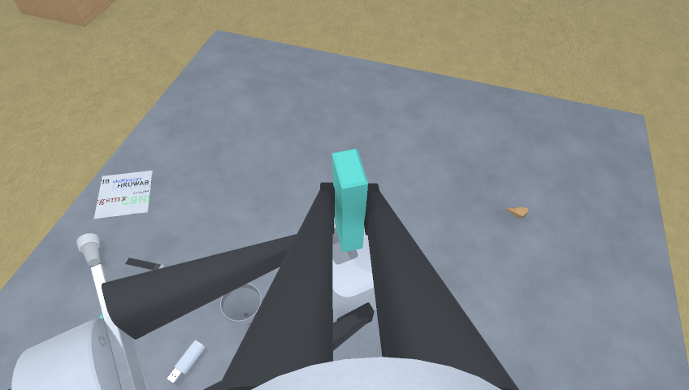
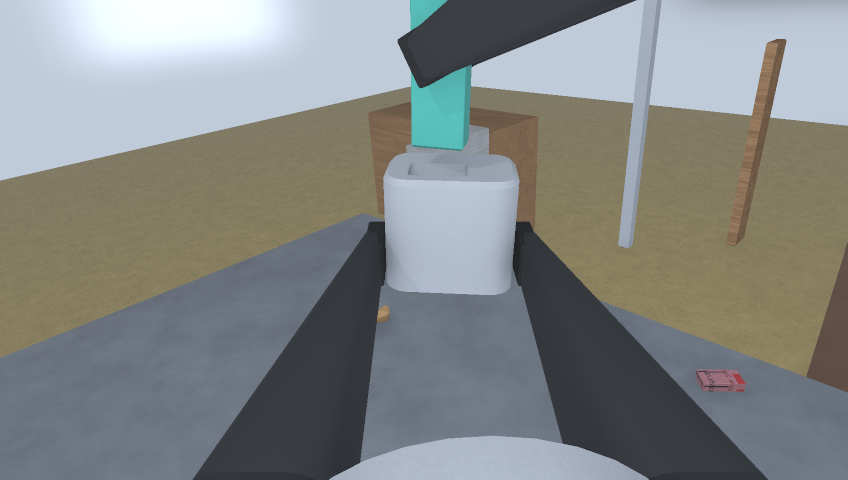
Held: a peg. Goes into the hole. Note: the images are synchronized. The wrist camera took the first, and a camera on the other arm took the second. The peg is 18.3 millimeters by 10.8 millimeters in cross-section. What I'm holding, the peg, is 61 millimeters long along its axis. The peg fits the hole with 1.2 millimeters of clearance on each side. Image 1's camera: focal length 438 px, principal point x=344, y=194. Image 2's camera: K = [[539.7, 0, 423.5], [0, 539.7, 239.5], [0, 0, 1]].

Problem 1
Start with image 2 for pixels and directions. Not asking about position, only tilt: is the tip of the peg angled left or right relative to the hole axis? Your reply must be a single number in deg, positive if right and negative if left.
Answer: 0

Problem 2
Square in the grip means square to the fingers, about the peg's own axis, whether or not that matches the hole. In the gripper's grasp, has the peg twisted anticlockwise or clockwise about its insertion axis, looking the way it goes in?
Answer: Anticlockwise

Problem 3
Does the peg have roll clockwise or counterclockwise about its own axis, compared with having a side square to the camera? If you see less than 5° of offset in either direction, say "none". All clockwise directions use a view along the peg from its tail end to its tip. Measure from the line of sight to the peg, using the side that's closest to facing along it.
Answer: clockwise

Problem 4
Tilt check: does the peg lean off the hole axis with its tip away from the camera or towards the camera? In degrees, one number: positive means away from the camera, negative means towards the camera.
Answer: 3

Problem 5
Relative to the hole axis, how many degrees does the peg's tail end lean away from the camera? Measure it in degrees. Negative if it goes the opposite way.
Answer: -3

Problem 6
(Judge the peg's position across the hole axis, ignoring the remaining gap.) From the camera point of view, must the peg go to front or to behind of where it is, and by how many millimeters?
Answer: To front, 4.5 mm

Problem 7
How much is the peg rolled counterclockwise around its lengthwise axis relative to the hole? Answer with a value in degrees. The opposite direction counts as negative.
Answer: -11

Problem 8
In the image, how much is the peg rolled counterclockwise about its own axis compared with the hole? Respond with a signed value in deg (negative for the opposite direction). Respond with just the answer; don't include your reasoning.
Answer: -11
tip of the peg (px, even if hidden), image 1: x=348, y=235
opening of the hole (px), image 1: x=339, y=244
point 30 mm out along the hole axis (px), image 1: x=341, y=215
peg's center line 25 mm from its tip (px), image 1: x=348, y=211
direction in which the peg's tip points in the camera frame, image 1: [0.00, 0.53, 0.85]
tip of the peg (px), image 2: x=440, y=145
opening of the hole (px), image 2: x=438, y=169
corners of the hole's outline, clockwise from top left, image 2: x=410, y=162, x=467, y=164, x=467, y=176, x=406, y=175
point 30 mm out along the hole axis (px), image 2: x=439, y=82
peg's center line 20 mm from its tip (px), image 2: x=441, y=87
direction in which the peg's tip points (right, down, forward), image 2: [0.00, 0.87, 0.49]
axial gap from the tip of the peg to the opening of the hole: 7.6 mm
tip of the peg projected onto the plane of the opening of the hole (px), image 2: x=440, y=165
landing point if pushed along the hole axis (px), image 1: x=347, y=242
